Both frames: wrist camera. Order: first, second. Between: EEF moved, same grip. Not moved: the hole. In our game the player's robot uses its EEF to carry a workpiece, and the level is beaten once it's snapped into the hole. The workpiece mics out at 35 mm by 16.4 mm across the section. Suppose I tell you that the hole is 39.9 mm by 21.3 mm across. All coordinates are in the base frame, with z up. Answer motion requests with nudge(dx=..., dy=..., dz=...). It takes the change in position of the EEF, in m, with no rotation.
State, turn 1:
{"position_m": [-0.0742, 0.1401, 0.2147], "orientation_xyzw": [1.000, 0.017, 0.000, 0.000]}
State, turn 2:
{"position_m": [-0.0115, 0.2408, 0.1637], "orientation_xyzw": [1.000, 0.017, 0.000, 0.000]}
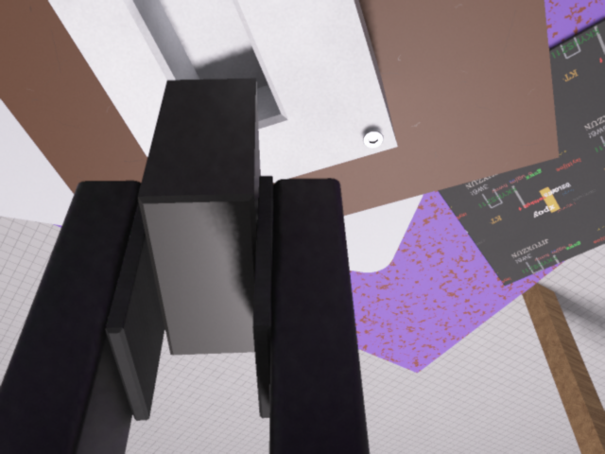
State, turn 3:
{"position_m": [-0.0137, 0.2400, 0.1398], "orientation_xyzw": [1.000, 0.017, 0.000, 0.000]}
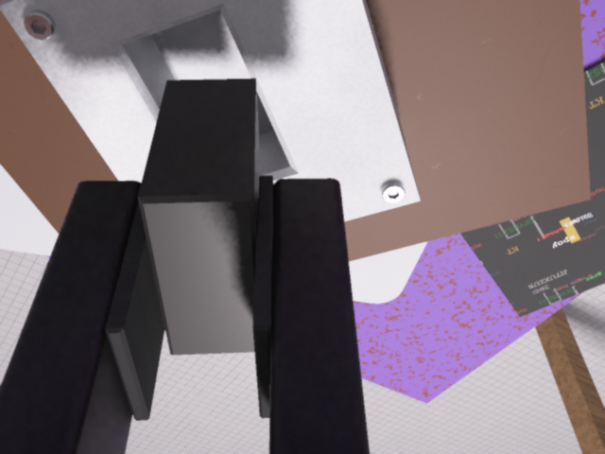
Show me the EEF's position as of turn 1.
[-0.0742, 0.1401, 0.2147]

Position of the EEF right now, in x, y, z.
[-0.0137, 0.2400, 0.1398]
